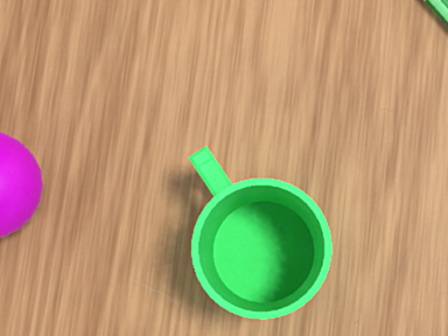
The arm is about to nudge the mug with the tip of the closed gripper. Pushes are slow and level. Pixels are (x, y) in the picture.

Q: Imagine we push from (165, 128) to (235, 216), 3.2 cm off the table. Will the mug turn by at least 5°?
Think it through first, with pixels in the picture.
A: In the picture, it goes mostly down.
The center of mass is at (257, 241).
The push's line passes through the center of mass.
Pushing down, through the center of mass, slides it with almost no turn.
Answer: No
